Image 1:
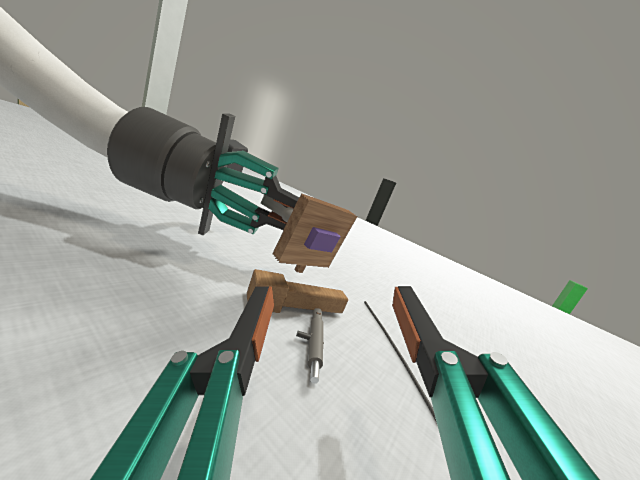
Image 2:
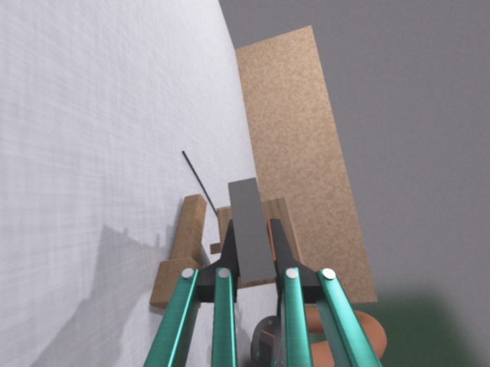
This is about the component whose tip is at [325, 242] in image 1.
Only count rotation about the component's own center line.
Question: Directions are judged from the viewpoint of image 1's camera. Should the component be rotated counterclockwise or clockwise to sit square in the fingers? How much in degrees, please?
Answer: Counterclockwise, 10 deg
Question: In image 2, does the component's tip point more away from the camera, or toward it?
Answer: Away
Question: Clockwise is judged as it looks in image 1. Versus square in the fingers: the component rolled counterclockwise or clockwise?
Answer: Clockwise
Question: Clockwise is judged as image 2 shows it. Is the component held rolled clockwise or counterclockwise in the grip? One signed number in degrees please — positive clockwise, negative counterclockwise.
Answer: -10
